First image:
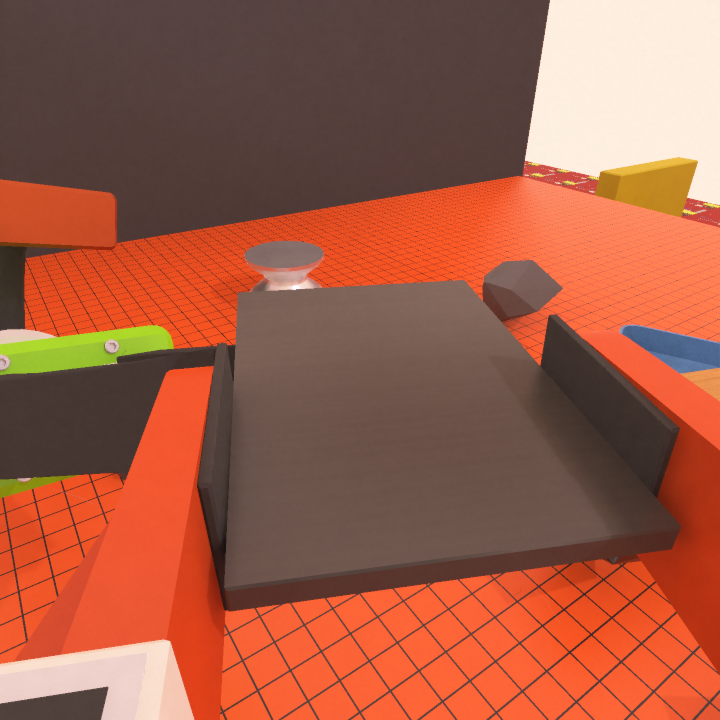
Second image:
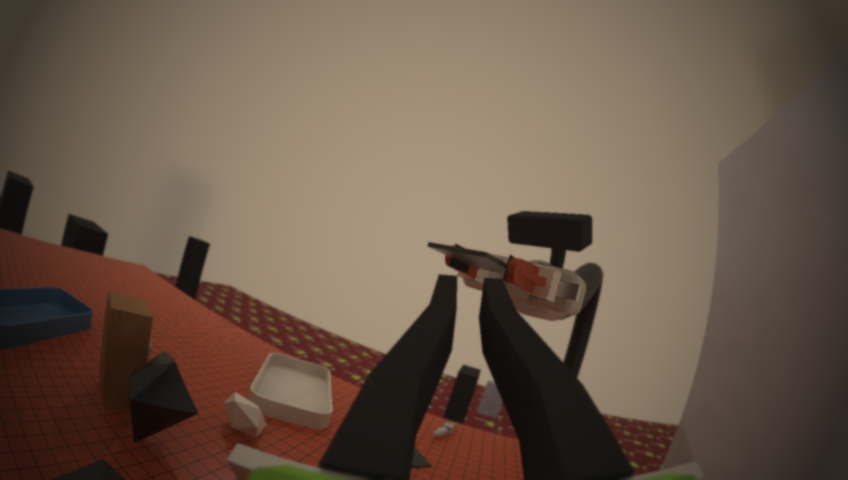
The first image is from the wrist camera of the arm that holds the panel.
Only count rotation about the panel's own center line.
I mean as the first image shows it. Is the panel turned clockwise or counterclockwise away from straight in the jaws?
clockwise
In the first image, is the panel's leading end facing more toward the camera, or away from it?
away
